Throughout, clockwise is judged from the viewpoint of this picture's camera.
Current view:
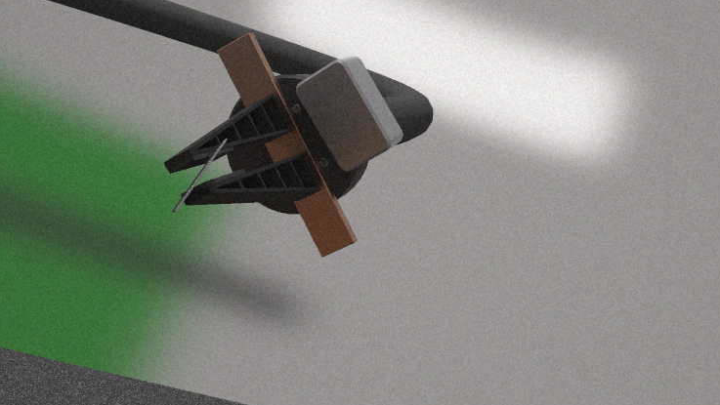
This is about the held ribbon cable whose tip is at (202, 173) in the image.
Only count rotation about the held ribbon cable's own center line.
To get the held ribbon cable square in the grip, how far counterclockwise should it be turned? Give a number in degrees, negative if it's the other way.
-31.5

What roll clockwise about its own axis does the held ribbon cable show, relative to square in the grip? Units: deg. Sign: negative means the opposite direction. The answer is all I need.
-31.5
